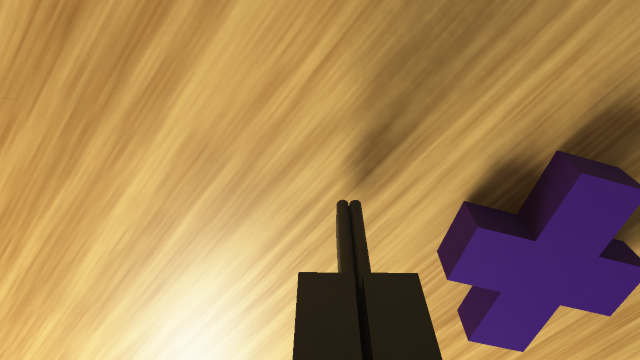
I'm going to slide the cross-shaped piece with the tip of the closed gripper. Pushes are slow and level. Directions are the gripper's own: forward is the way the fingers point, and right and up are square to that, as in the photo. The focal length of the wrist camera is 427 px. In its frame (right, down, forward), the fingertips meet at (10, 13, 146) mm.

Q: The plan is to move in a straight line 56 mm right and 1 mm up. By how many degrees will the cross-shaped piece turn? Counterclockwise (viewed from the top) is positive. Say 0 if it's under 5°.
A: -15
